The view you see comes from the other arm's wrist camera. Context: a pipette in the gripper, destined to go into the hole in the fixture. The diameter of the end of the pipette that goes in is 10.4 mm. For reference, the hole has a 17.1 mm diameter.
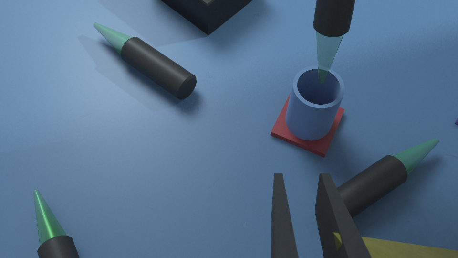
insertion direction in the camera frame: [-0.01, 0.50, 0.87]
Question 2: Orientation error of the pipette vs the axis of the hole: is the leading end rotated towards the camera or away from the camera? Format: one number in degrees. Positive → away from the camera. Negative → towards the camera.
-17
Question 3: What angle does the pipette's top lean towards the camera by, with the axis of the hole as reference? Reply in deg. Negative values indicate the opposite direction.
-17
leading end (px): (321, 82)
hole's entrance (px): (318, 86)
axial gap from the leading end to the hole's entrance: 1.6 mm
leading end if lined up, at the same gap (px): (319, 84)
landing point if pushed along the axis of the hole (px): (320, 84)
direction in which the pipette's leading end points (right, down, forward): [-0.01, 0.74, 0.67]
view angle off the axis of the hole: 37 deg
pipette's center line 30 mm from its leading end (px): (333, 12)
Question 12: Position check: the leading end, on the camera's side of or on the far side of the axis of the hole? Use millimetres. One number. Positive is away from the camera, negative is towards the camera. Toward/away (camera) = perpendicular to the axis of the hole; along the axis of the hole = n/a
1.1
